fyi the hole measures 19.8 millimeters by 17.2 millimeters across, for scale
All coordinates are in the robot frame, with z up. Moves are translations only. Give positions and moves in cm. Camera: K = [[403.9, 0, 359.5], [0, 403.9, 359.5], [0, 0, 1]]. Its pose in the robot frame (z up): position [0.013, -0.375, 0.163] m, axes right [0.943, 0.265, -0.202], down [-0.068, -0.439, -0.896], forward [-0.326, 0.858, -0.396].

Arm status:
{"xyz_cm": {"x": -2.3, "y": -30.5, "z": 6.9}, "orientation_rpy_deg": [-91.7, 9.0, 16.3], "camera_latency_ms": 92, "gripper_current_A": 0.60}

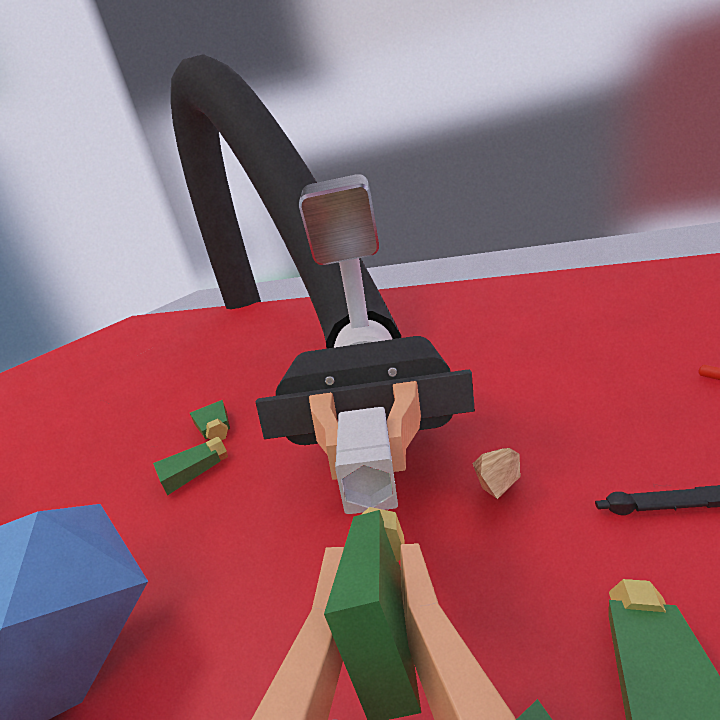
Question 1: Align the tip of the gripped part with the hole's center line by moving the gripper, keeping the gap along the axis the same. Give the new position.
{"x": -2.6, "y": -30.6, "z": 6.8}

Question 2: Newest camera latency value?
92 ms
